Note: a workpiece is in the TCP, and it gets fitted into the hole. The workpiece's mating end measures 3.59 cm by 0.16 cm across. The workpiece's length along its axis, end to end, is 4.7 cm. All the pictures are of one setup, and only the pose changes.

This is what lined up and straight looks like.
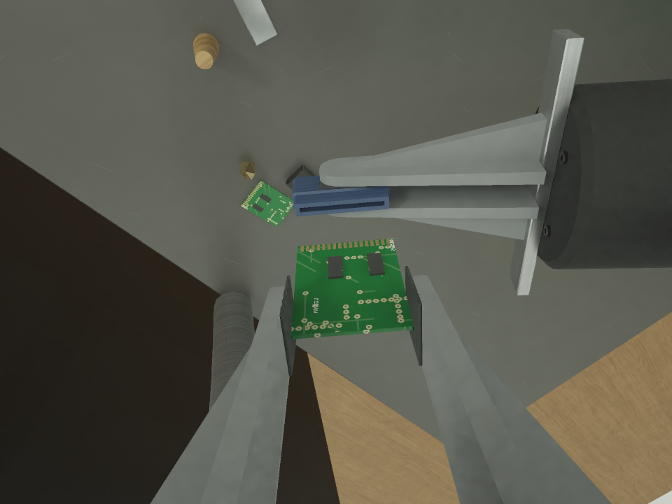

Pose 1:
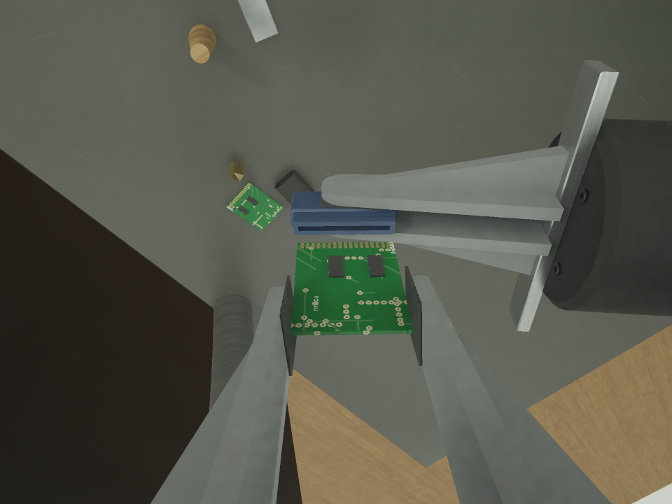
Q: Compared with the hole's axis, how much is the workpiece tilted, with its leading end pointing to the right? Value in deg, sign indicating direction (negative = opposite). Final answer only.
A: 0
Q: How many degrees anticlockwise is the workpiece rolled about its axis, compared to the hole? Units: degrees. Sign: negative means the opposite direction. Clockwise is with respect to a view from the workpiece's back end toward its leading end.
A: 0
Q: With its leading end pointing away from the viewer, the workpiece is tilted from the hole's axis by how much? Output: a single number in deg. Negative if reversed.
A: 0

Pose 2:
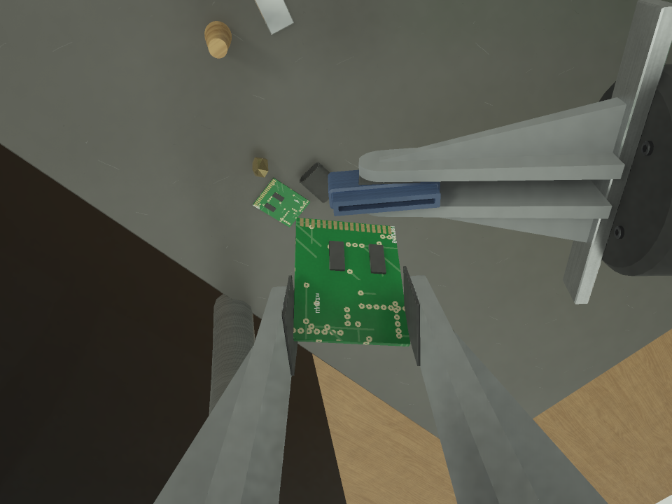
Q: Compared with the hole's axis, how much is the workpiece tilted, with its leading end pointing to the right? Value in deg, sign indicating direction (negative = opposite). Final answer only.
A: 3
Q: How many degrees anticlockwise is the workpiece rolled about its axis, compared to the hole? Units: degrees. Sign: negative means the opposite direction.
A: -14
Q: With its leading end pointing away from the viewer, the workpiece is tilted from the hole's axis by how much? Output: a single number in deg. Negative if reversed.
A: -19

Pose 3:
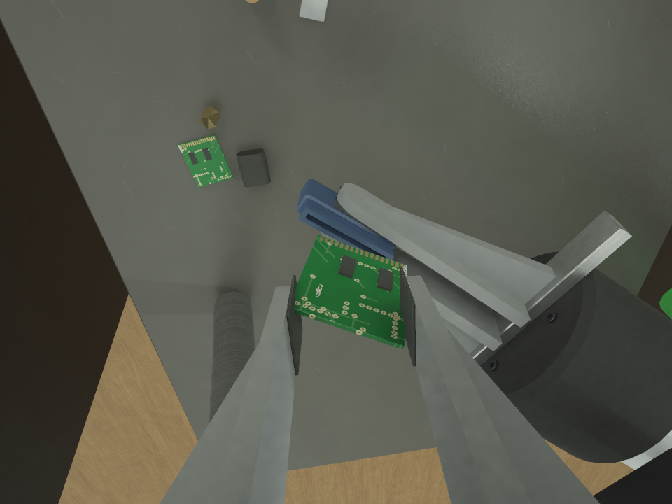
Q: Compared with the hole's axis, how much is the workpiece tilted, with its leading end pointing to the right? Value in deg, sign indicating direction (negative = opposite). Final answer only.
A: 7
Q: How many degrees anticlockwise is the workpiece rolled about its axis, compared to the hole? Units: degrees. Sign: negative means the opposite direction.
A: 15
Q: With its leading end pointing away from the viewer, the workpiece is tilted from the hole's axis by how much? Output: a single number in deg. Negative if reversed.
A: 4

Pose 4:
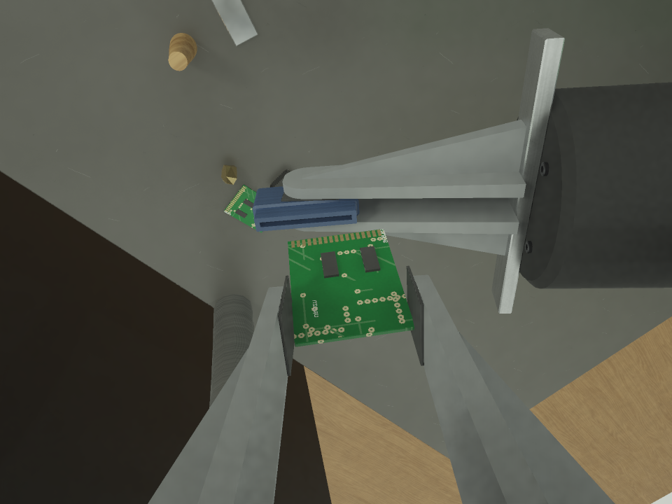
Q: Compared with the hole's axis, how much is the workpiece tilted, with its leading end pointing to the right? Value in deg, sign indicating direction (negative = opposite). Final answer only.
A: -6
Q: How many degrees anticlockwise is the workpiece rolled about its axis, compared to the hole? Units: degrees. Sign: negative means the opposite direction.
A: 0
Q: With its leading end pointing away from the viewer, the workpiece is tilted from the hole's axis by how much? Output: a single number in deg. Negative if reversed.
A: -7

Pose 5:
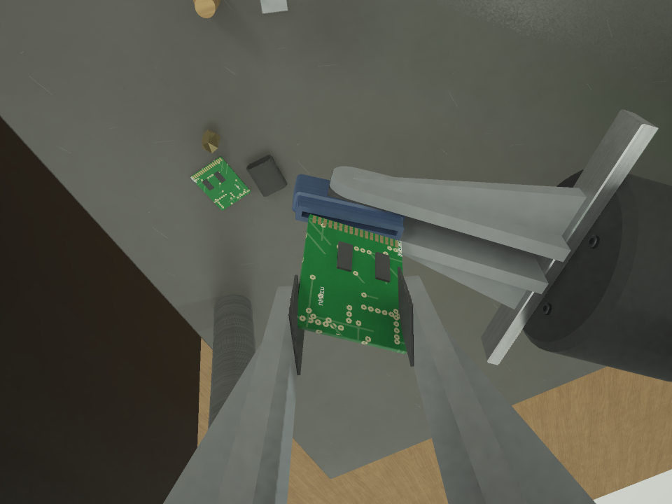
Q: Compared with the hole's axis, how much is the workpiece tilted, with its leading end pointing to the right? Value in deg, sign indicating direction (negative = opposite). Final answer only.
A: 6
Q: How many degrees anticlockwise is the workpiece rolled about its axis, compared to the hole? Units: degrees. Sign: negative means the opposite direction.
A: -5
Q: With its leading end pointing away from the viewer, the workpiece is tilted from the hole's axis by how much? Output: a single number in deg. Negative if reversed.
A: -12
